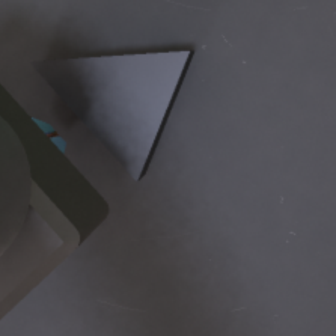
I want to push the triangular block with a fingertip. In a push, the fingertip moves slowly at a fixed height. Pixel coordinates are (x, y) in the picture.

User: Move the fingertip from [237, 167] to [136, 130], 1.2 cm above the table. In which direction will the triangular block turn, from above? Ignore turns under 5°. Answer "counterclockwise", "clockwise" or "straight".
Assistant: clockwise
